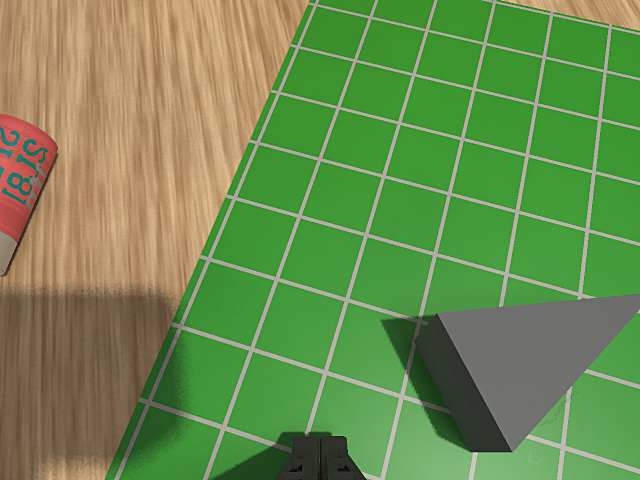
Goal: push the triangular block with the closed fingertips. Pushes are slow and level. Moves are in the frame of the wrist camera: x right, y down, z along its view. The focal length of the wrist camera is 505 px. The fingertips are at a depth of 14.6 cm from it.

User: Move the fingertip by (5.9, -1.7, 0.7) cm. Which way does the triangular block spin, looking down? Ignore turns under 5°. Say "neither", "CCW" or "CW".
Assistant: CCW

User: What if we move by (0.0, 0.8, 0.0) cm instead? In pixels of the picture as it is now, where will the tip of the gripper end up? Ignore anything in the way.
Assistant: (319, 479)

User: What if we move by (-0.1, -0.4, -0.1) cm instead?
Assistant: (317, 442)

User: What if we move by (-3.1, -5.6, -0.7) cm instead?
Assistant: (205, 259)
